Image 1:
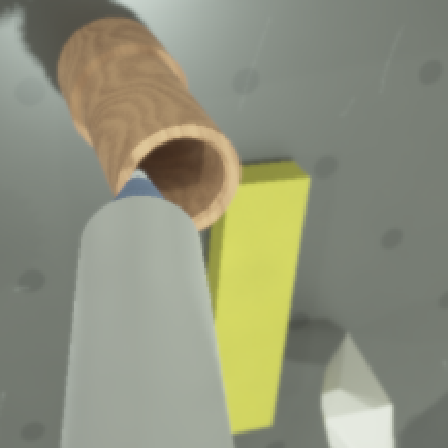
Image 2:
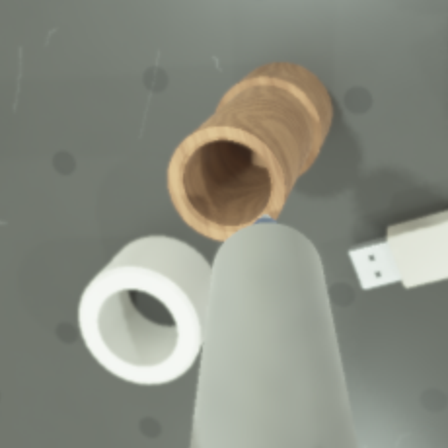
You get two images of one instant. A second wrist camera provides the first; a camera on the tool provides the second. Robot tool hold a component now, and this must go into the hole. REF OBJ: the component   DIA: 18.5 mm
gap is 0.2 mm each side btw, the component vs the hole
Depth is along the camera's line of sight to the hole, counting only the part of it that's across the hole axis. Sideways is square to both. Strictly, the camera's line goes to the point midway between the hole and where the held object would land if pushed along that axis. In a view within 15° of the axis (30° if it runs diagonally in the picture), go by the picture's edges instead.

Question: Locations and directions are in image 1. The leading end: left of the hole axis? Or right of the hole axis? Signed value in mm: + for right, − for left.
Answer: -6.0

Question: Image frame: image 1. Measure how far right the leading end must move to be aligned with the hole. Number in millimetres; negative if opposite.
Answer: 6.0

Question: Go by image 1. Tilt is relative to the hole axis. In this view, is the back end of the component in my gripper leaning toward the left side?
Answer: Yes

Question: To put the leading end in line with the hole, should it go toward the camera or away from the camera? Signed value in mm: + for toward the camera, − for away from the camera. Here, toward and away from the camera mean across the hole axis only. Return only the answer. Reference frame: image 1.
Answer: -8.5

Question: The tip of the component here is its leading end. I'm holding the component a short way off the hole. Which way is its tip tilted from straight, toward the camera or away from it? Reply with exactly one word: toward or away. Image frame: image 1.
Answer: away

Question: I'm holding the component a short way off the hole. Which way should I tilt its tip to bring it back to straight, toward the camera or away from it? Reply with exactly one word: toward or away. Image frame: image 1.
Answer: toward
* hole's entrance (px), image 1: (179, 183)
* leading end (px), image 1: (138, 174)
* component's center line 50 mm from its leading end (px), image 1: (145, 388)
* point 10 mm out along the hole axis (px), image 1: (196, 211)
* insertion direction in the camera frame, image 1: [-0.26, -0.40, 0.88]
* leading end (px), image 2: (265, 218)
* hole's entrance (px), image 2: (225, 184)
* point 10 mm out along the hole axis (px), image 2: (211, 203)
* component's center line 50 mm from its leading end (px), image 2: (271, 383)
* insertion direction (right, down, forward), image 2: [0.21, -0.20, 0.96]
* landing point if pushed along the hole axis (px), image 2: (268, 212)
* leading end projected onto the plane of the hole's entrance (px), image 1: (133, 166)
